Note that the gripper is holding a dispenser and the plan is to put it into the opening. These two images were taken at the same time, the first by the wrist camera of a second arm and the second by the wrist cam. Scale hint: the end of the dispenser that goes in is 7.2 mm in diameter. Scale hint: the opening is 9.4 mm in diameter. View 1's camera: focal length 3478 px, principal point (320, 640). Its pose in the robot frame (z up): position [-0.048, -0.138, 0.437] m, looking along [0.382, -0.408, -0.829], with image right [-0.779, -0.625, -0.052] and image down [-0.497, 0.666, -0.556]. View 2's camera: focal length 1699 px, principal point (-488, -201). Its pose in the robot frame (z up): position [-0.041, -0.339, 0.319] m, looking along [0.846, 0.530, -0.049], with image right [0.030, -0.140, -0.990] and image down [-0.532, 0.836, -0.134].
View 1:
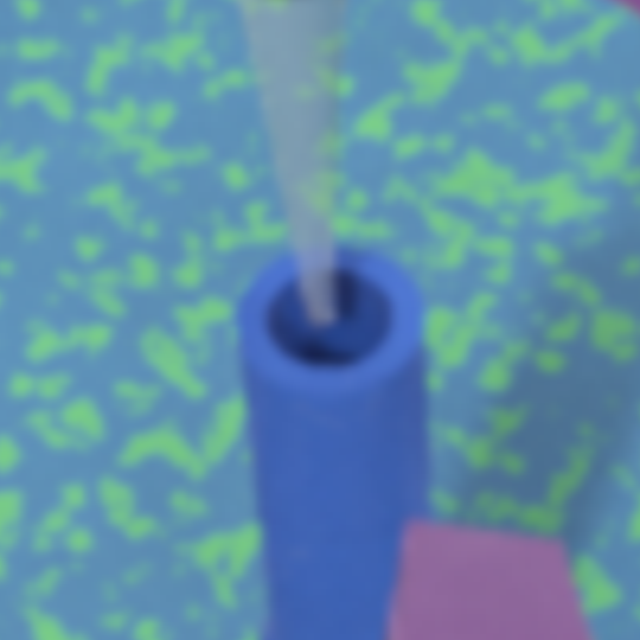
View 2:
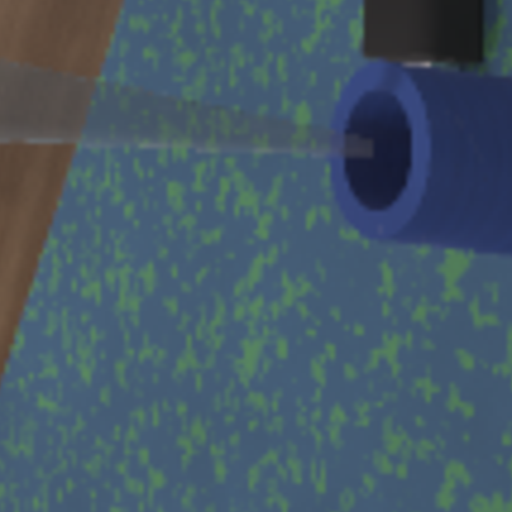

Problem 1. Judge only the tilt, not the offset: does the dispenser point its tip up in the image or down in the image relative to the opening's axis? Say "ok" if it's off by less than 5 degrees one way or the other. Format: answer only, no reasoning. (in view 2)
ok
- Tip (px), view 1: (318, 316)
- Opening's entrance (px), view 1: (329, 317)
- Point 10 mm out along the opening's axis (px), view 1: (322, 226)
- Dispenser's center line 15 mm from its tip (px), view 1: (307, 177)
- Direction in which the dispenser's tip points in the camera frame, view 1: [0.05, 0.55, 0.83]
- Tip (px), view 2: (369, 147)
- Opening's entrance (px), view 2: (376, 149)
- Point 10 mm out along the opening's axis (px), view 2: (251, 133)
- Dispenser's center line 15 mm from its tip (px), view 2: (181, 123)
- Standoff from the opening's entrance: 0 mm
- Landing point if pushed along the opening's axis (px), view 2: (371, 147)
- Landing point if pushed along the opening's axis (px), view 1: (319, 317)
